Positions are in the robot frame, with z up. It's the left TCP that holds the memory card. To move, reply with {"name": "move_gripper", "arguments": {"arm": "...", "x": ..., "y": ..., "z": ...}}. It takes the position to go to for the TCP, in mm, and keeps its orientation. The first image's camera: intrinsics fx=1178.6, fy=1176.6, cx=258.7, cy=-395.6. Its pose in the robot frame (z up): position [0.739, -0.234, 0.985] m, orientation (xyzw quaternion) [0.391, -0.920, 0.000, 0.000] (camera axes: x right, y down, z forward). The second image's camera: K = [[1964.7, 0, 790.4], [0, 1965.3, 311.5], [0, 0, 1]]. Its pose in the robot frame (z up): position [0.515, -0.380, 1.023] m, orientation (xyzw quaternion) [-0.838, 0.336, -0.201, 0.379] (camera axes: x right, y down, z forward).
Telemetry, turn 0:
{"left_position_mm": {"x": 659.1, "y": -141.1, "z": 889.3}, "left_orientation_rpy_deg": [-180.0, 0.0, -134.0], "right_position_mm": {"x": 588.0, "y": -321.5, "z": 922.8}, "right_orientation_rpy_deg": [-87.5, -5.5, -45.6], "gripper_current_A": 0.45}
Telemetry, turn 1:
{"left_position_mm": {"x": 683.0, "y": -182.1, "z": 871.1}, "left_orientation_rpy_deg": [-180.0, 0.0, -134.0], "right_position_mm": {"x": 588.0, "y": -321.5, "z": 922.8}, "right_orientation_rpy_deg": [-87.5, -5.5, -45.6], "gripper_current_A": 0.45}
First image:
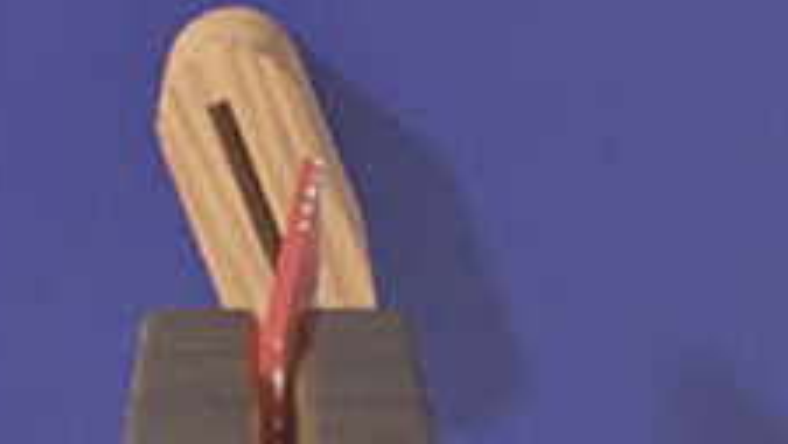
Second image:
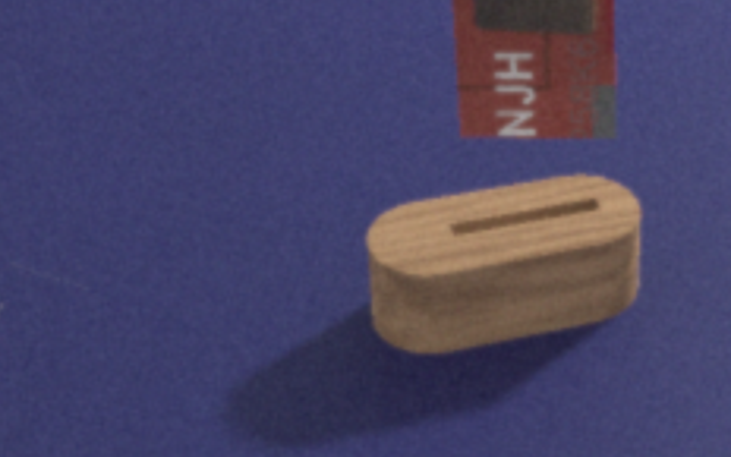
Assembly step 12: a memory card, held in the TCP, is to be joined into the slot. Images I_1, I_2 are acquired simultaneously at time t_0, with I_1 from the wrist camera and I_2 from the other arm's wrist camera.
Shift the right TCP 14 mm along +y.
{"name": "move_gripper", "arguments": {"arm": "right", "x": 588.0, "y": -307.5, "z": 922.8}}
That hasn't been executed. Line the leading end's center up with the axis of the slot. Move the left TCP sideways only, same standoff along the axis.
{"name": "move_gripper", "arguments": {"arm": "left", "x": 686.2, "y": -175.1, "z": 871.1}}
